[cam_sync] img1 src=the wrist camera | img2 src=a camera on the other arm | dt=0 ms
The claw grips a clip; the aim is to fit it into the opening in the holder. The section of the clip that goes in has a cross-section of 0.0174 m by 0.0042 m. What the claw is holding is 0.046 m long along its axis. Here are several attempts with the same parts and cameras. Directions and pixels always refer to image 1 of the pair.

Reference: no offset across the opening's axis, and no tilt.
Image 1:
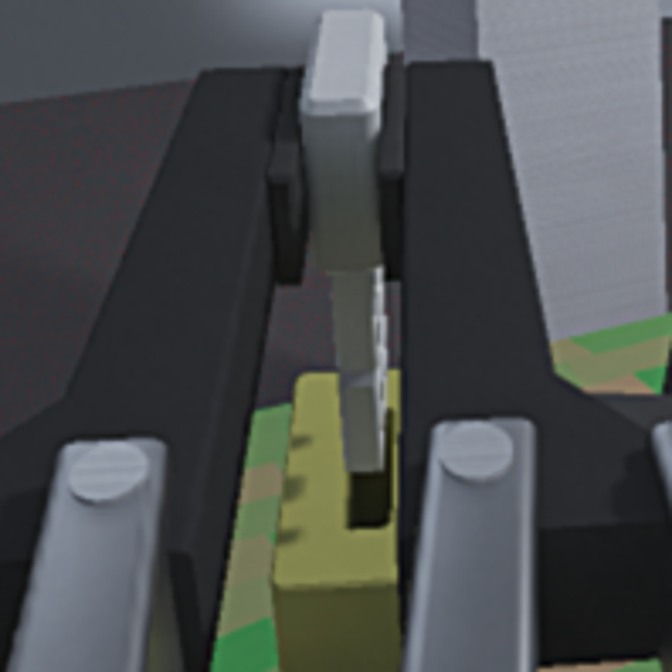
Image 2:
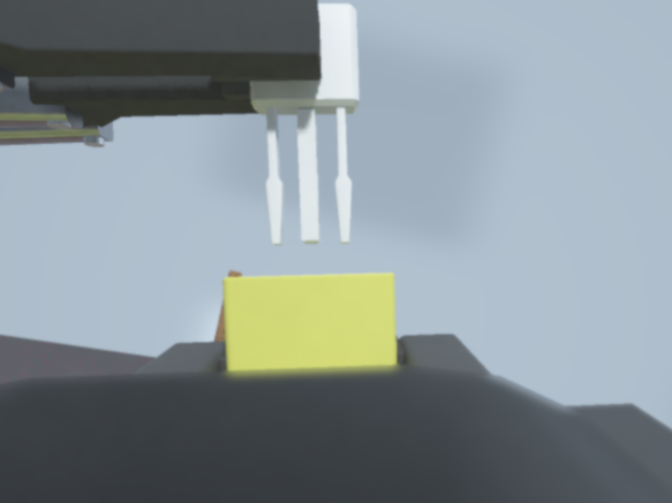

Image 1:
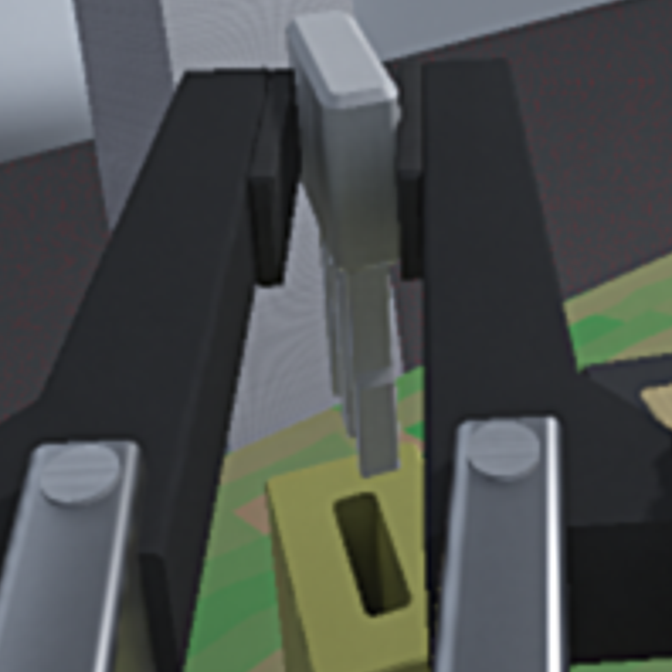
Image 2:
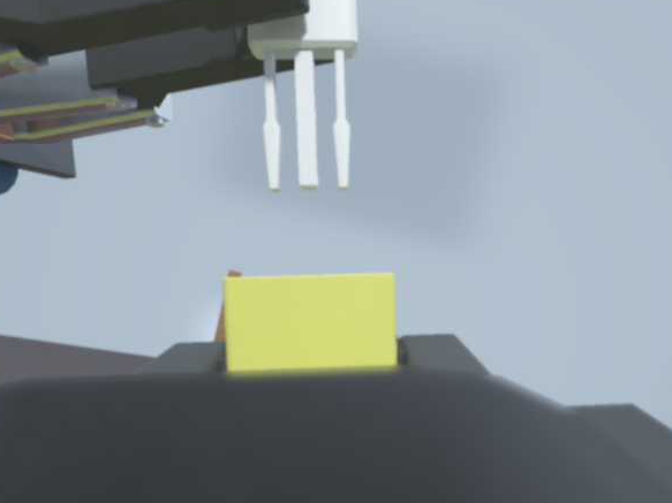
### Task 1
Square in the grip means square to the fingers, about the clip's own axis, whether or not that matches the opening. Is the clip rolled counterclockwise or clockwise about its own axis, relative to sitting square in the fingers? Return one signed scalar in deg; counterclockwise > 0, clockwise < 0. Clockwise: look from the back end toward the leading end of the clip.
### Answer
16

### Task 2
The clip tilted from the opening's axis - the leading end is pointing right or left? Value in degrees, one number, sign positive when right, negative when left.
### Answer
0

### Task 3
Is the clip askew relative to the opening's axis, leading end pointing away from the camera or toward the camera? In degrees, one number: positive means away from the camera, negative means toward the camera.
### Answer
0
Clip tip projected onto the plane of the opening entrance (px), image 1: x=373, y=549

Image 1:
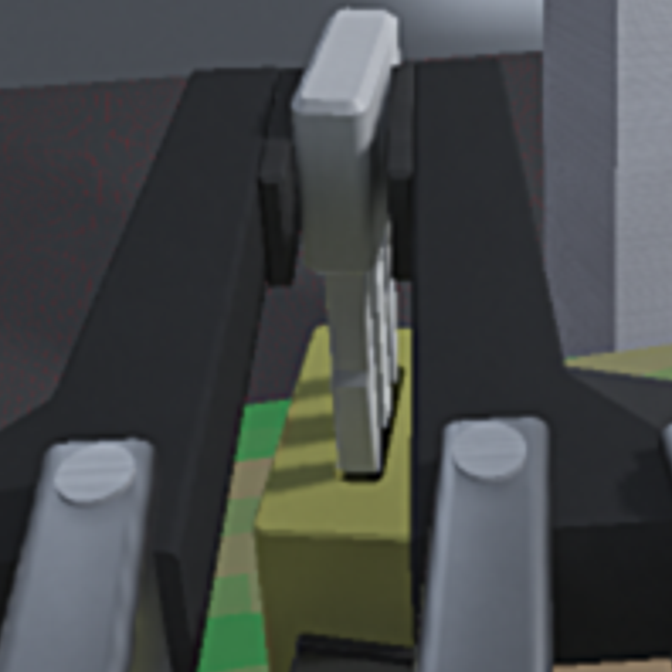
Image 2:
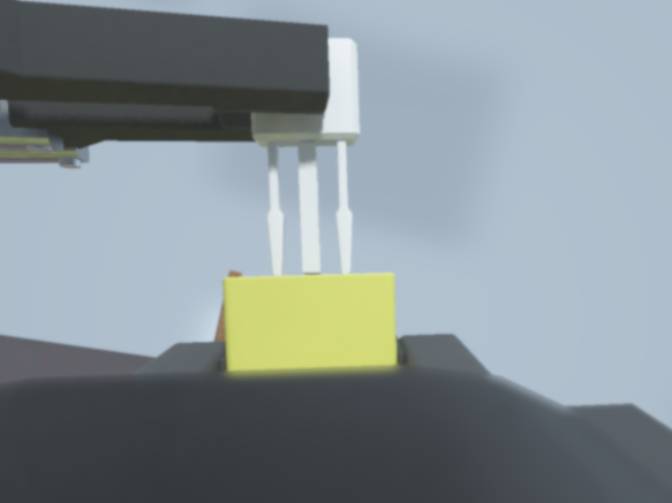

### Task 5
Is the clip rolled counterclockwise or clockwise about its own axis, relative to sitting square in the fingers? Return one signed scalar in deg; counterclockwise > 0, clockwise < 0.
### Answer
-7

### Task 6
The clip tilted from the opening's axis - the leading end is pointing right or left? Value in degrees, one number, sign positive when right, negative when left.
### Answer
0

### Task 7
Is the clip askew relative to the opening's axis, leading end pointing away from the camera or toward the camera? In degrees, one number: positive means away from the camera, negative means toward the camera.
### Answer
0
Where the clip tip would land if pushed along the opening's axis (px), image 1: x=369, y=420
